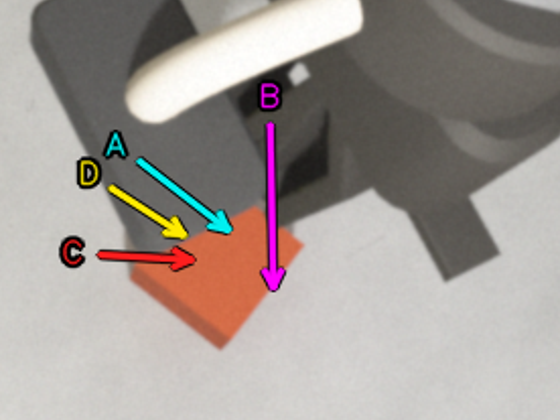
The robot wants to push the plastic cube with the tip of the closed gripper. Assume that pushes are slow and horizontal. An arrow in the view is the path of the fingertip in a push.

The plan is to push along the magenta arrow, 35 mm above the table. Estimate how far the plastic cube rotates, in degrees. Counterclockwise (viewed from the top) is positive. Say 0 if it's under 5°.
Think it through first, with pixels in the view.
The push goes from (270, 125) to (273, 287).
In the view, it goes mostly down.
The center of mass is at (214, 262). Projected to the push's height, it's at (217, 258).
The push's line passes right of the center of mass.
Pushing down, right of the center of mass, turns it clockwise.
Answer: -39
